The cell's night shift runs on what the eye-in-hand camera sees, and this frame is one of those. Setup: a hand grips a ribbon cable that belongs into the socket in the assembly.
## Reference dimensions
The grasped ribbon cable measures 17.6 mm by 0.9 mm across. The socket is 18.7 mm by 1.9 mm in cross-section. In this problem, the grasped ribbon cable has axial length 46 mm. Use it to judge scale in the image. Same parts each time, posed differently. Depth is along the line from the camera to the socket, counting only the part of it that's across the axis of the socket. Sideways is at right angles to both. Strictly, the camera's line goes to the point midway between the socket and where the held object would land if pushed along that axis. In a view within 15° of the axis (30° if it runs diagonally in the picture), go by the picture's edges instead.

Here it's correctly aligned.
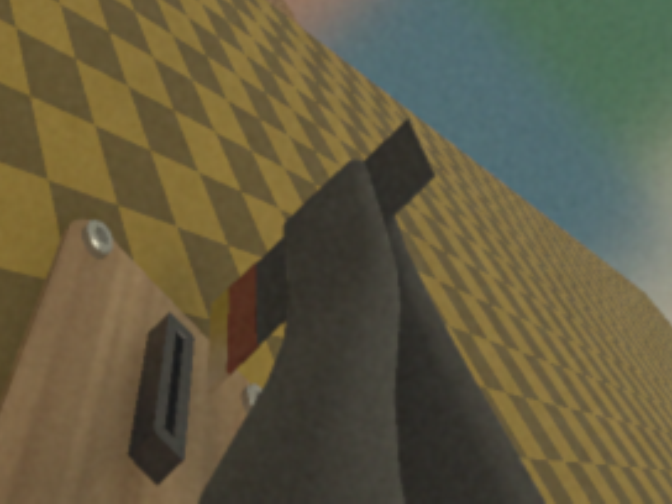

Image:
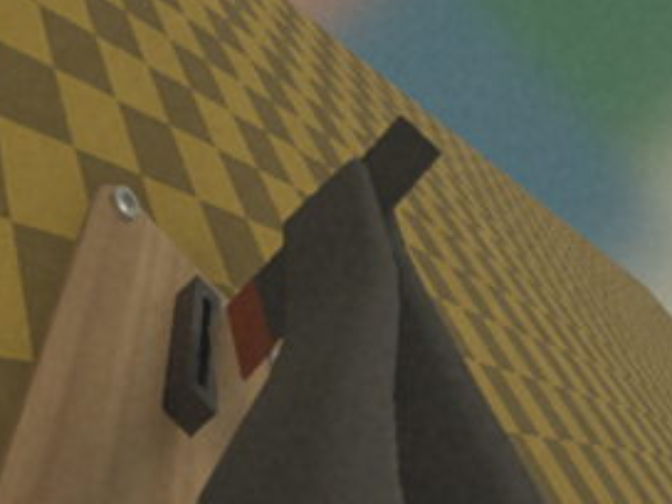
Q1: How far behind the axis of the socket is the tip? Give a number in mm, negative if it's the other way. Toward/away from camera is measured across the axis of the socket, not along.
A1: -5.5
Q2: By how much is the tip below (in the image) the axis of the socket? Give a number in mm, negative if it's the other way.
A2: 3.5
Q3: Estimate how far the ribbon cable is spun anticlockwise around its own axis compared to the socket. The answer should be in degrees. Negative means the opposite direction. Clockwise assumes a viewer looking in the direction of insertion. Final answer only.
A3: 0
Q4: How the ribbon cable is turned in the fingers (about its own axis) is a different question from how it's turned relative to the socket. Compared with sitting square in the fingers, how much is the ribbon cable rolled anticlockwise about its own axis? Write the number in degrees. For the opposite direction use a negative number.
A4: 0

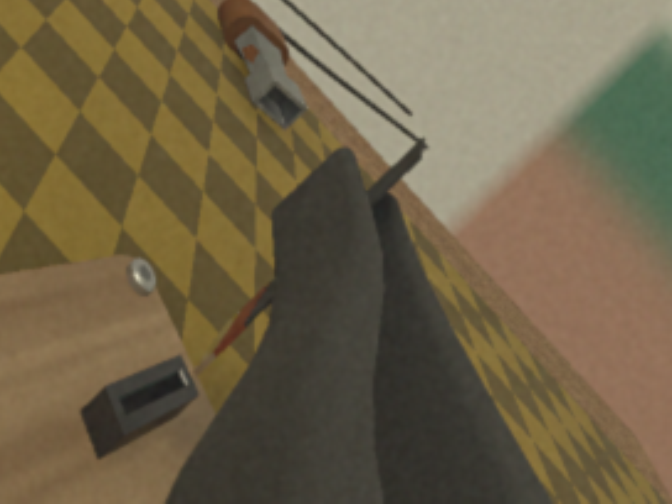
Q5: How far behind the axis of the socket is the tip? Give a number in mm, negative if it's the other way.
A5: 2.3
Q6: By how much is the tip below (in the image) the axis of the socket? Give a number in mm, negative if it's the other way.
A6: 1.2
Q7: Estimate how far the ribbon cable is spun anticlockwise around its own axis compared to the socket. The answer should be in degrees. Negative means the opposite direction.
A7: 14
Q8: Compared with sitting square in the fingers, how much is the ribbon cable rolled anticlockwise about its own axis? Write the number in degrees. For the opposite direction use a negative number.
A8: -23

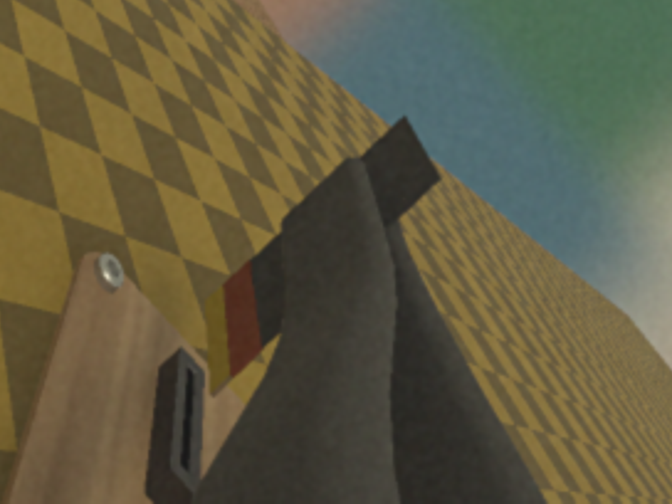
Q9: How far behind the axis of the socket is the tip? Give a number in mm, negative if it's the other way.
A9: -5.7
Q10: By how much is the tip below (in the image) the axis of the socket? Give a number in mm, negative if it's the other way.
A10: -5.2
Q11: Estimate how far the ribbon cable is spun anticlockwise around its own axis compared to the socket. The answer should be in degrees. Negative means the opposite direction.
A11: 6
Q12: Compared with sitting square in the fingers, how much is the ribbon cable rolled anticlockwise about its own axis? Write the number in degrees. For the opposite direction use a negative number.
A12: 6

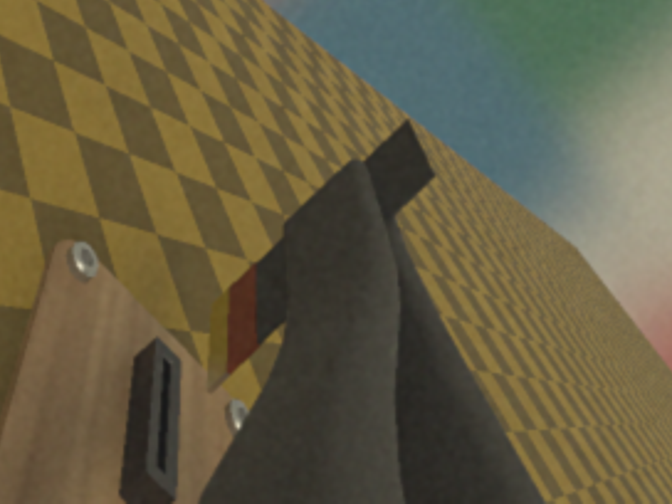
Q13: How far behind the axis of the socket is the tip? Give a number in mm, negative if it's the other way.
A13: 0.7
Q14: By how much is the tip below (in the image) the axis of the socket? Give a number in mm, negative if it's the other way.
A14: -2.4
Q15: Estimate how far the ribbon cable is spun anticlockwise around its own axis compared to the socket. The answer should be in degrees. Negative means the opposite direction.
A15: -4
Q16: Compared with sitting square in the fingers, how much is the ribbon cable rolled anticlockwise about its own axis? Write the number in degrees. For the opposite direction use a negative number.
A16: 0

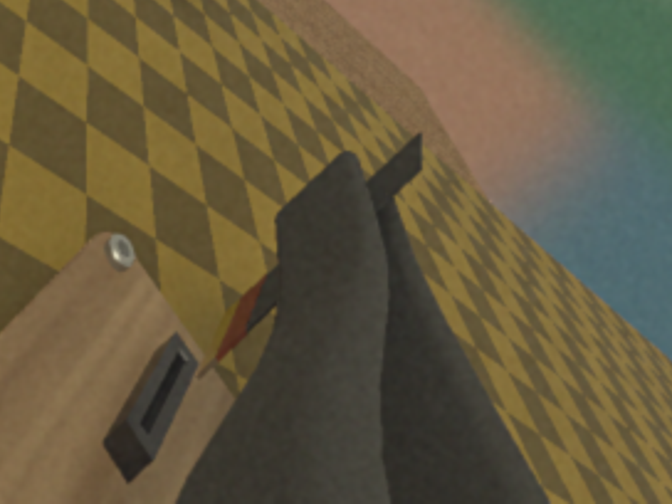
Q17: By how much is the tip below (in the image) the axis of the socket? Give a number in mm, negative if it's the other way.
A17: -0.2
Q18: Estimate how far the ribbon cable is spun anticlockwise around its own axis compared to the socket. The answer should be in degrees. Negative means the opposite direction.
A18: 0
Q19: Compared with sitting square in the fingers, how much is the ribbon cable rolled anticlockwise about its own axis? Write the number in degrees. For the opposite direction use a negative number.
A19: -17

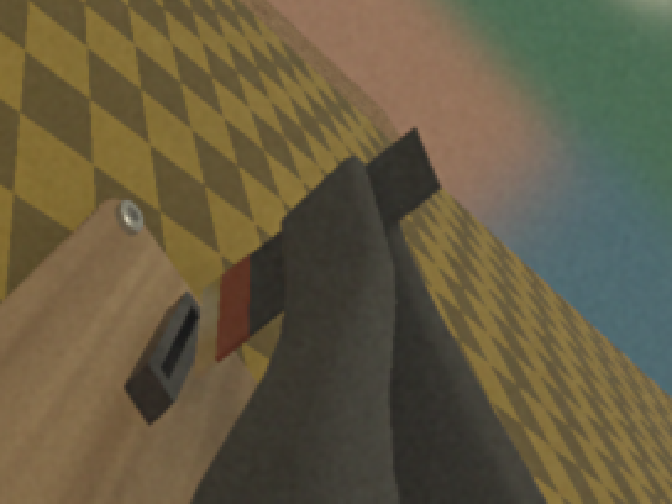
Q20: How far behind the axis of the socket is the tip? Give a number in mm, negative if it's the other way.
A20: -3.6
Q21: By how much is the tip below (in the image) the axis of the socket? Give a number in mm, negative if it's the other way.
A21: 0.8
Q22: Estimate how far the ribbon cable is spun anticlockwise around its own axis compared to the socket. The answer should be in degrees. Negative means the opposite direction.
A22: 16
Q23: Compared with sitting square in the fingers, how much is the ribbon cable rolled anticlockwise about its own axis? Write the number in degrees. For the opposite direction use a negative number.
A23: 0

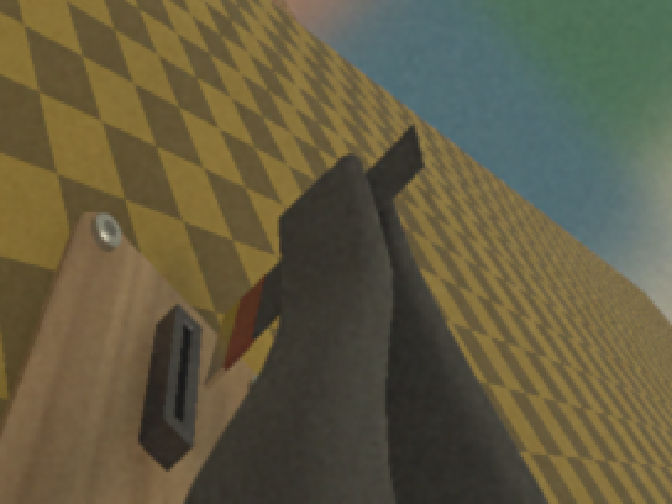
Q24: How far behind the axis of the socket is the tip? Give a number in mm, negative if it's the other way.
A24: -1.4
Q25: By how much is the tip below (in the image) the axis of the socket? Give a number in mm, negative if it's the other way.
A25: 1.3
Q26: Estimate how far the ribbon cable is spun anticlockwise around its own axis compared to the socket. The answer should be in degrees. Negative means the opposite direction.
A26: -12
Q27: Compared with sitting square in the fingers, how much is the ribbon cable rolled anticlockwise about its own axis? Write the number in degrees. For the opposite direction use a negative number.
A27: -12
